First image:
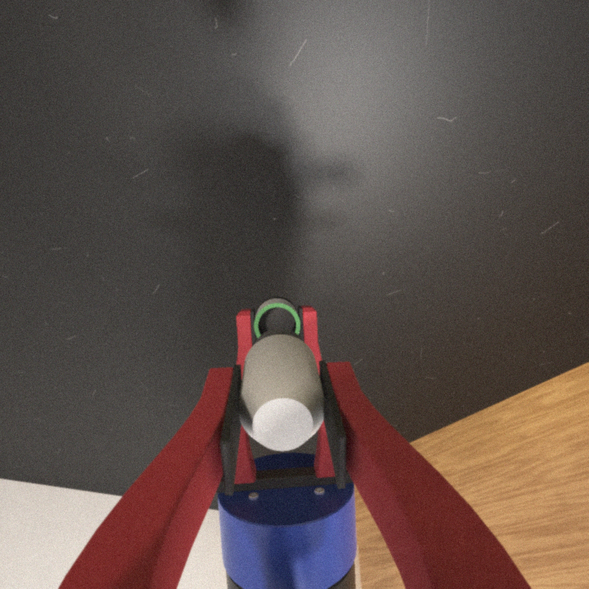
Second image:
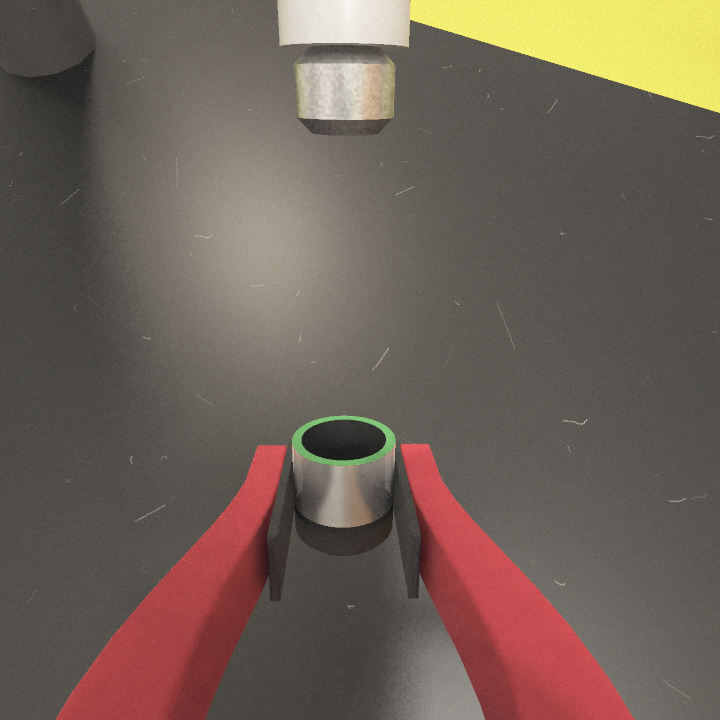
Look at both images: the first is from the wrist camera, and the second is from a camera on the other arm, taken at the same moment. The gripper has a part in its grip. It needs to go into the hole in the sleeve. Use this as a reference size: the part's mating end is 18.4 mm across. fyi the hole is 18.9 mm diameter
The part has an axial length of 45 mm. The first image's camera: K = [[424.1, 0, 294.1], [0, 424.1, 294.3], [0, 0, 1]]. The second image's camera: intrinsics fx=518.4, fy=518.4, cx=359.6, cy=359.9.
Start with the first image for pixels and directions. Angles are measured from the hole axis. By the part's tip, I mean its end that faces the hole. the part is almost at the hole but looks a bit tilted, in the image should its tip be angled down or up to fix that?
its tip should be angled down.
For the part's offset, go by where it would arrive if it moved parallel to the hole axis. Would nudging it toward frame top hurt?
Yes
